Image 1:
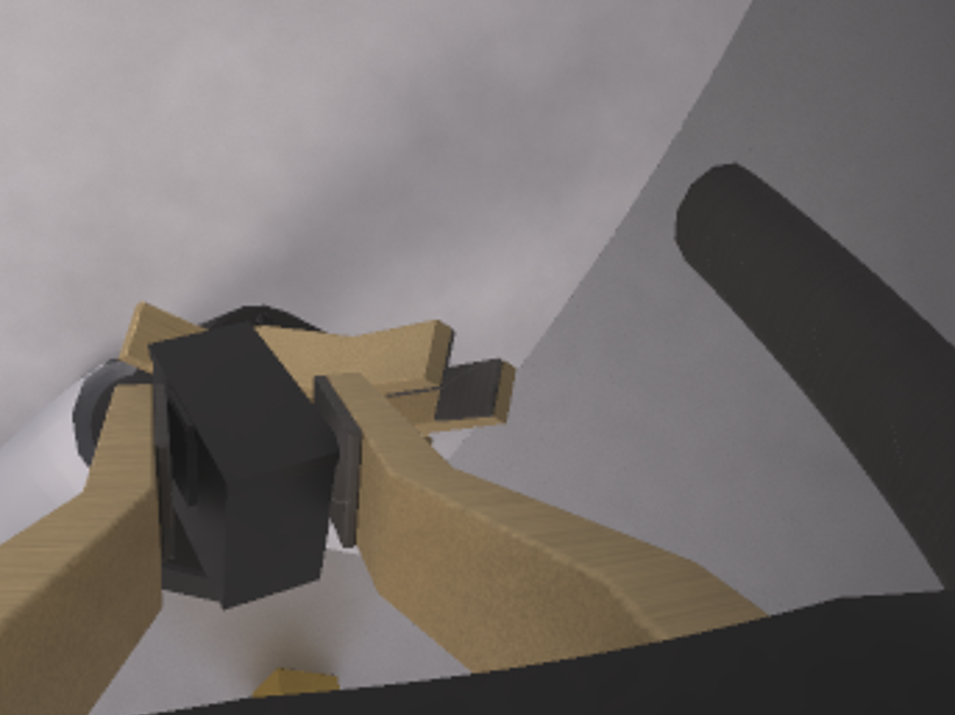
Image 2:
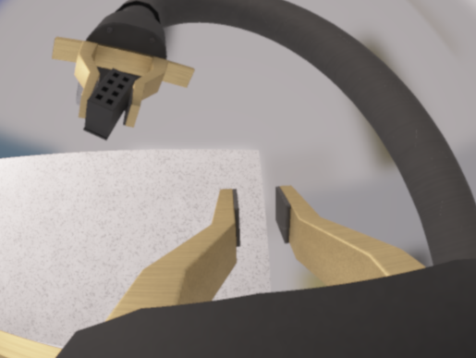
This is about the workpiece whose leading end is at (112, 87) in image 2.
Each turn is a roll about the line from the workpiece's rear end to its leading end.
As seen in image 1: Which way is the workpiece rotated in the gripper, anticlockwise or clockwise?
anticlockwise
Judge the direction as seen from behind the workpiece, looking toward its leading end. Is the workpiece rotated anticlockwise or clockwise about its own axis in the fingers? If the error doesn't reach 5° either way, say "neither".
anticlockwise
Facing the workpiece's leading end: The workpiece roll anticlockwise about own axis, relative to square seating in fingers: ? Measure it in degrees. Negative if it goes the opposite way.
-17
